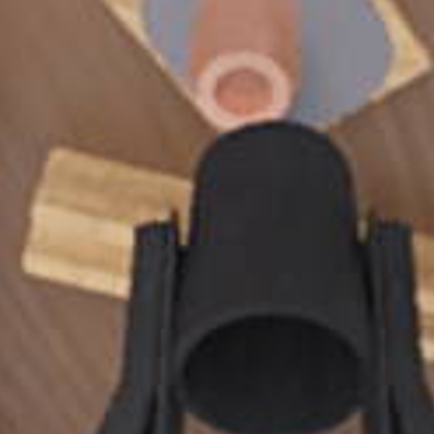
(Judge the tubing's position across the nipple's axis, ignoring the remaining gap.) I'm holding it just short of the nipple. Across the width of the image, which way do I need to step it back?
To the left.
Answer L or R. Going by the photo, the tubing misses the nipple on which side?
R
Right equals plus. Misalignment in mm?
4 mm
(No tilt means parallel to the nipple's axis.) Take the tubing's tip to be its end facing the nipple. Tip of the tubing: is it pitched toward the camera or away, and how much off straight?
Away, 2°
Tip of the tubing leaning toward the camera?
No
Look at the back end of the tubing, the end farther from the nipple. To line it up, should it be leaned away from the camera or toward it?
Away
